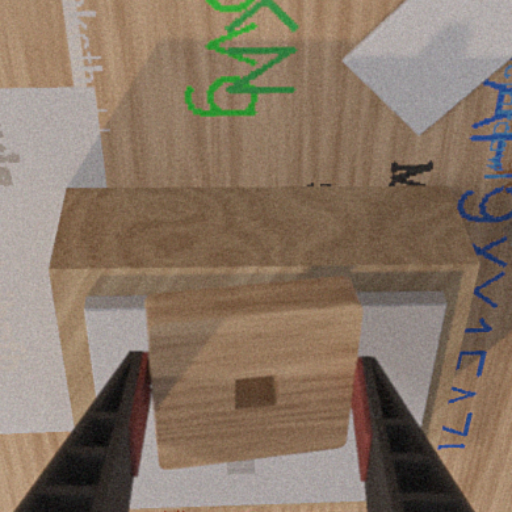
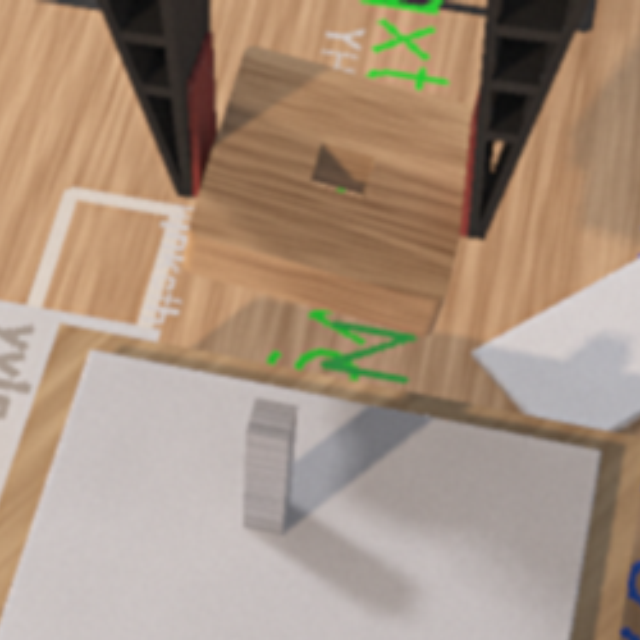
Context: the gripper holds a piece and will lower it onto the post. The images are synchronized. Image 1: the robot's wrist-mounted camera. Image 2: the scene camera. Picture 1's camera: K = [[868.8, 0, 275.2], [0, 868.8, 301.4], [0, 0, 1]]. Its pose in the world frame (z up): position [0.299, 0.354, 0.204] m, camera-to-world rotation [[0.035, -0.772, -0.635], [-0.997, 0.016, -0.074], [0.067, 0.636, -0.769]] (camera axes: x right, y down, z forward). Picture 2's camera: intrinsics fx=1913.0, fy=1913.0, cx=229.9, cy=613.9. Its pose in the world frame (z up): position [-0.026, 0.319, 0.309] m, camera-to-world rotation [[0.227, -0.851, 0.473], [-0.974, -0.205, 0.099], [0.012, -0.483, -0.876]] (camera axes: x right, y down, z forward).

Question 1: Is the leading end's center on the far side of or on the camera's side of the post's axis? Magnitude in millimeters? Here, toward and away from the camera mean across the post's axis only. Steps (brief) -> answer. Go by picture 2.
Picture 2: leading end at [331, 208], post at [271, 418]
Picture 1: leading end at [248, 360], post at [240, 465]
Let g be the gap along the axis, d the offset away from picture 2's camera, and s the offset to the right in picture 2
s ≈ 6.9 mm
In picture 2 it looks 33.8 mm out along the axis: 0.57 g + 0.82 d - 0.02 s = 33.8
In picture 1 it looks -21.1 mm out along the axis: 0.77 g - 0.64 d - 0.07 s = -21.1
Solving: g = 4.8 mm, d = 38.0 mm
So: 38.0 mm to the far side
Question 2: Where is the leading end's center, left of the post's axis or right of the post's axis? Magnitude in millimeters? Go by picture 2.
6.9 mm right
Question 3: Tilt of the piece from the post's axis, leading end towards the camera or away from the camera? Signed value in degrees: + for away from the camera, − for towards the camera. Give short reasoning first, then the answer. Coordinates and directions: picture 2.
Leading end at [331, 208]
10 mm back along its center line: [343, 166]
If it were straight, that would be at [335, 165]
The difference has a component of 0.8 px towards the camera
At about 4.93 px/mm, that's 0.8 / 4.93 = 0.2 mm
Its tail end leans asin(0.2 / 10) = 1° that way, so its leading end points away from the camera
So: 1
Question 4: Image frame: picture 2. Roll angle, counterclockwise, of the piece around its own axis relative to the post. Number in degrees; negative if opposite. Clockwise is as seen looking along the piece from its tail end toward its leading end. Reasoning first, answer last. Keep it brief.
Across its leading end, its midline runs from [209, 174] to [453, 241]
Matched to the post, that would run from [209, 174] to [453, 241]
So it's rolled about 0°
So: 0
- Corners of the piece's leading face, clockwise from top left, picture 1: [144, 293], [351, 274], [335, 416], [155, 438]
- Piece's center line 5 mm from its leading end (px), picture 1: [252, 377]
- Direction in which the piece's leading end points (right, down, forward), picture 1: [-0.19, -0.63, 0.76]
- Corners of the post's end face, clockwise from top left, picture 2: [255, 397], [297, 405], [288, 440], [245, 432]
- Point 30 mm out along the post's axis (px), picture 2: [278, 294]
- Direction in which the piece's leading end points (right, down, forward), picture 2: [-0.13, 0.46, 0.88]
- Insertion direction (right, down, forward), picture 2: [-0.01, 0.48, 0.88]
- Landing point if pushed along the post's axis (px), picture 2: [330, 227]
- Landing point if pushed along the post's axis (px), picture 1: [247, 344]
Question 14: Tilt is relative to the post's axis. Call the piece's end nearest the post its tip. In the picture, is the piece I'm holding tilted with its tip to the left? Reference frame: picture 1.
Yes
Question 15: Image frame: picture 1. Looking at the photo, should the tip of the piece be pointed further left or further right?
It should be pointed further right.
